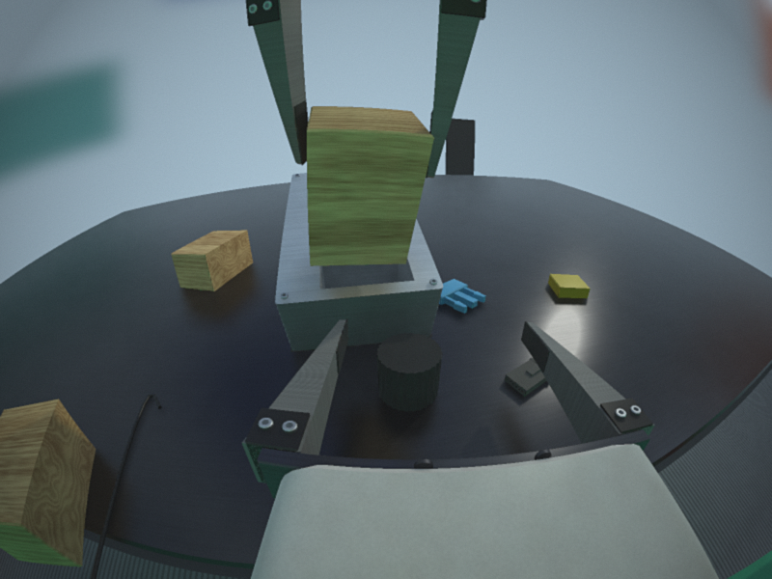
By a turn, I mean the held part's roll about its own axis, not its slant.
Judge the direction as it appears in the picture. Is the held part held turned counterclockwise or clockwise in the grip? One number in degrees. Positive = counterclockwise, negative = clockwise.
23.7
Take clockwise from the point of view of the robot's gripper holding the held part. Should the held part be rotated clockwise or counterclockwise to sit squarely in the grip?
Clockwise
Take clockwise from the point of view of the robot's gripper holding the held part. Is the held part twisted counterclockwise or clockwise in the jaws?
Counterclockwise
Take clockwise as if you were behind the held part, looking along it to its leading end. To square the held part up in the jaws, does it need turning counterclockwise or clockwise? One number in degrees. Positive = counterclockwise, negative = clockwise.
-23.7
